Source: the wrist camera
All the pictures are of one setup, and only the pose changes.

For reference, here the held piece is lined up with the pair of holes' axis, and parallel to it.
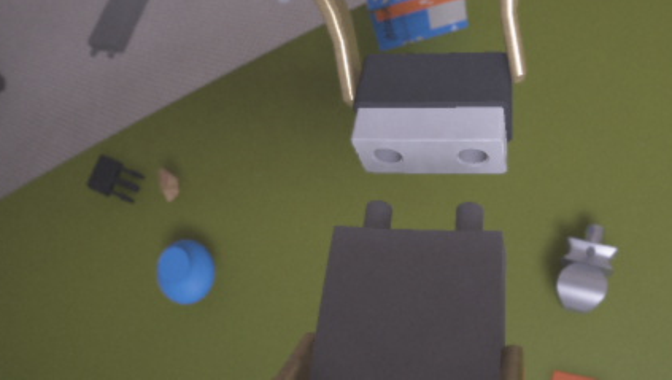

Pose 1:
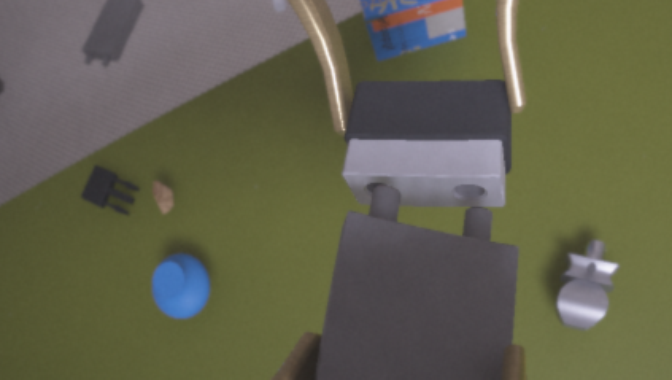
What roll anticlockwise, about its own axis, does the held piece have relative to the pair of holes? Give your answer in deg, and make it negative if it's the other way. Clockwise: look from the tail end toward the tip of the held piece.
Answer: -24
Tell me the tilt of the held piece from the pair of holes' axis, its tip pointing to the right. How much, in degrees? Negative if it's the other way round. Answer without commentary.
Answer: 3
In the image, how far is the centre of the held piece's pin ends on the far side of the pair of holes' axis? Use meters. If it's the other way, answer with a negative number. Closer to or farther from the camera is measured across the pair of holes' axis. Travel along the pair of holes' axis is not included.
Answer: -0.0045
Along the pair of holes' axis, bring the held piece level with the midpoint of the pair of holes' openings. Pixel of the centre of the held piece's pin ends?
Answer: [435, 184]

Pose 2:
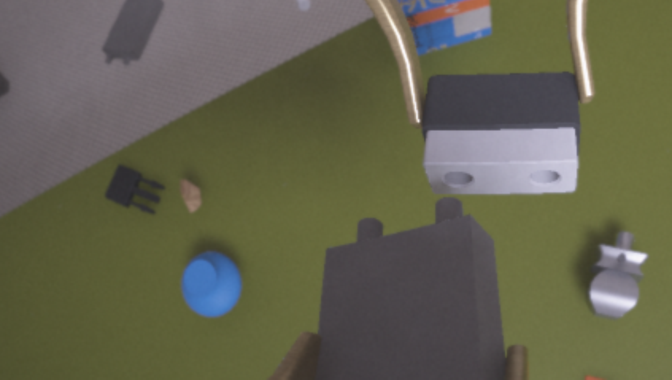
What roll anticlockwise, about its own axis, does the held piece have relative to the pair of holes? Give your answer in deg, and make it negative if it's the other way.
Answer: 18
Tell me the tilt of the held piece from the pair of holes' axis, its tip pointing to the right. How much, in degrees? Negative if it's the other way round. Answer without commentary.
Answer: -5
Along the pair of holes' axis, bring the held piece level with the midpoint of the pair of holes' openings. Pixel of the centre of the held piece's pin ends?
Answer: [413, 176]

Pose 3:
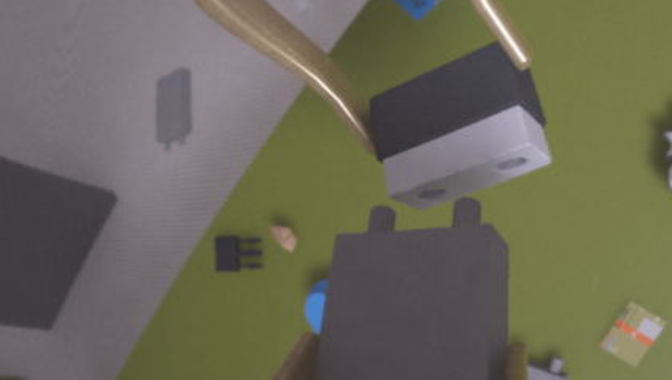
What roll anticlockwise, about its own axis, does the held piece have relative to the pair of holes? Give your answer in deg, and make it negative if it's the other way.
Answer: -8
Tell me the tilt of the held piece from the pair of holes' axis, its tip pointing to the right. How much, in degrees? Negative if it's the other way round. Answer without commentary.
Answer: 14
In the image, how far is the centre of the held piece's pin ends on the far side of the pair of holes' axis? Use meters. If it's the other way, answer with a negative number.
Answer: 0.0021
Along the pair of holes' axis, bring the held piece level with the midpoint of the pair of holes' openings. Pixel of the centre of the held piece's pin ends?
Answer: [421, 193]

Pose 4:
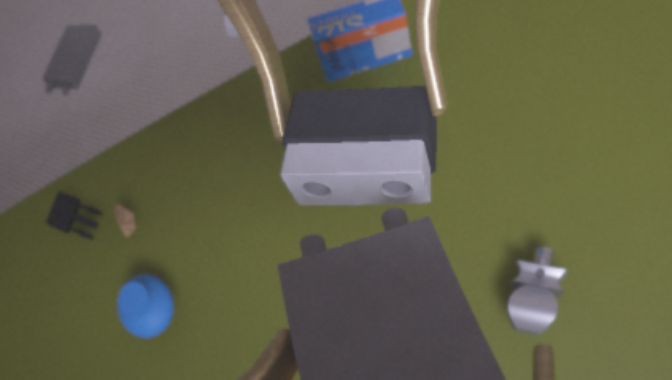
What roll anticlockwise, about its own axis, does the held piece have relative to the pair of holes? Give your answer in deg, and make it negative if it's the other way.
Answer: 1
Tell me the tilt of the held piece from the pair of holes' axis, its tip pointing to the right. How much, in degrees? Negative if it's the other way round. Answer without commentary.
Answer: -16
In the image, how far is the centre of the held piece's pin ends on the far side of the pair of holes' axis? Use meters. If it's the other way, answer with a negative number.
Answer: 0.0000
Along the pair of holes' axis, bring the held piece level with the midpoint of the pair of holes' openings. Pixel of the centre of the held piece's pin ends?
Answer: [356, 190]

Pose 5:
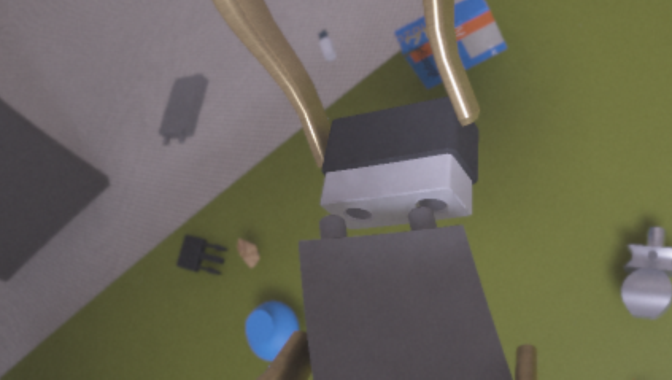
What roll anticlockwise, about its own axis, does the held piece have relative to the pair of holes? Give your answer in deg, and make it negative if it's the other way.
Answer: -28
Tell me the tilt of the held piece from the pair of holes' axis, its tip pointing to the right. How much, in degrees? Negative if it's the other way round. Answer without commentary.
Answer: -14
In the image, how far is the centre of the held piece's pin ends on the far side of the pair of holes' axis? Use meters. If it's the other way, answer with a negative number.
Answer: -0.0071
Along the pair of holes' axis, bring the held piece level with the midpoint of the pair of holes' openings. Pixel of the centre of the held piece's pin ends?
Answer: [378, 196]
